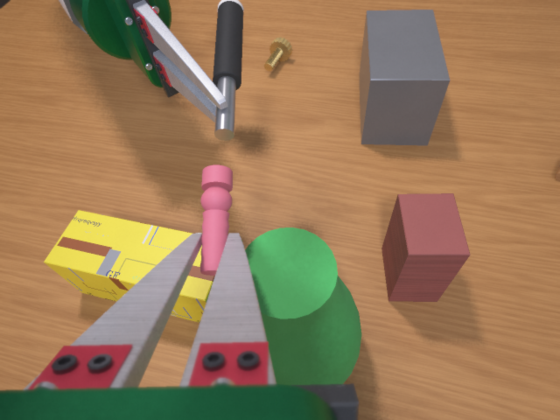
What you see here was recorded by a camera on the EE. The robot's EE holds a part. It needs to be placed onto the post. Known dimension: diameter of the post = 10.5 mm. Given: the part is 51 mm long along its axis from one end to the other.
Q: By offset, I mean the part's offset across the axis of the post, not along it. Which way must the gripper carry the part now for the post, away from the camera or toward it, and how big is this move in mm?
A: Away from the camera, 3 mm.
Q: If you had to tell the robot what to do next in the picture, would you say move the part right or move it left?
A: I'd say move it right.
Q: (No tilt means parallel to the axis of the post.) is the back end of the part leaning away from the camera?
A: yes
